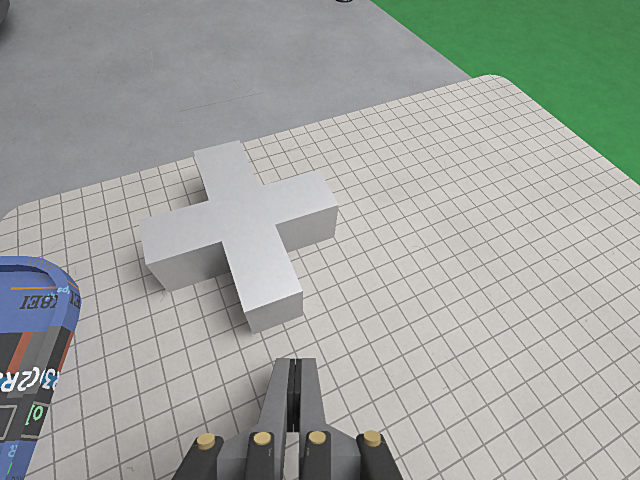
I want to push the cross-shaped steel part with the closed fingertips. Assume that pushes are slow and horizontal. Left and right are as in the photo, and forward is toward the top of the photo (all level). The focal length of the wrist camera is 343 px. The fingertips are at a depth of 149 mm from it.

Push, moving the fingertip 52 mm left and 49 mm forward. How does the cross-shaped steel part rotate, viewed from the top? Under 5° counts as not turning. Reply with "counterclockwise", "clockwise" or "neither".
clockwise
